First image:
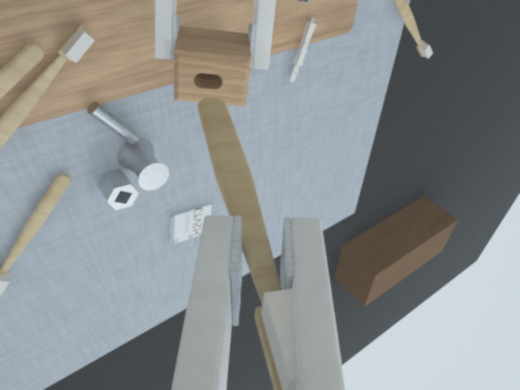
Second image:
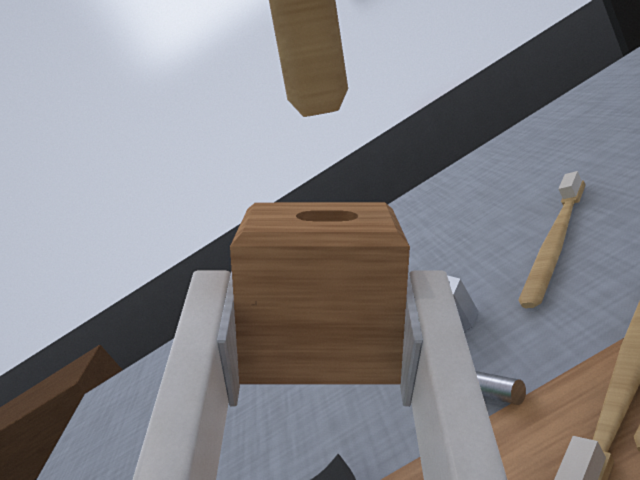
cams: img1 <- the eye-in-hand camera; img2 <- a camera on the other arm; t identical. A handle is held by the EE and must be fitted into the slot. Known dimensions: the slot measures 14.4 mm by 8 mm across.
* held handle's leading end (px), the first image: [210, 101]

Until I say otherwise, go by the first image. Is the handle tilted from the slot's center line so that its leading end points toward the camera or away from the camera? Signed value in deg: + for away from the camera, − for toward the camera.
-1

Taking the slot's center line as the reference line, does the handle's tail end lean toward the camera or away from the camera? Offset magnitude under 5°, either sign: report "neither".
neither

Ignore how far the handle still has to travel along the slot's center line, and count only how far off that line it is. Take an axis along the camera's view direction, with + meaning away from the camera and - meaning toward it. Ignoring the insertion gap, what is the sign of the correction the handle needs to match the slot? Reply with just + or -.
+

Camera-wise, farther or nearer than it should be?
Nearer
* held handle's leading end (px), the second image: [321, 113]
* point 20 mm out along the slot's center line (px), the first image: [207, 99]
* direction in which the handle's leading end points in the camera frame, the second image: [0.17, 0.93, 0.33]

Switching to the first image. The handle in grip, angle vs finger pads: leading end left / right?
left
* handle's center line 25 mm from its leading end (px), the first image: [219, 131]
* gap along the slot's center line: 23.2 mm
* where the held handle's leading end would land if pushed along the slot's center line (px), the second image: [320, 216]

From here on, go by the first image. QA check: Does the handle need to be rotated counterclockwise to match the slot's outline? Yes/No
No
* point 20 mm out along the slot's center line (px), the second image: [327, 128]

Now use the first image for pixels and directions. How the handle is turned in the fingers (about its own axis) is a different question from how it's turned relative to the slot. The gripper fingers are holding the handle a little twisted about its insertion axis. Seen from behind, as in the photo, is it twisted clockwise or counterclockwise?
Clockwise

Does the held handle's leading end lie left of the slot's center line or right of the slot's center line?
right

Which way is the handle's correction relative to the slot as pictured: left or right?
Left
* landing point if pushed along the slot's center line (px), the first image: [211, 80]
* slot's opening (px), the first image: [208, 81]
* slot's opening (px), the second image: [327, 215]

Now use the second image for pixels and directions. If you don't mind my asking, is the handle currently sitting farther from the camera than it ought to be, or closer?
closer

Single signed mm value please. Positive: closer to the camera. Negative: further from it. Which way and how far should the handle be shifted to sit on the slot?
-0.9
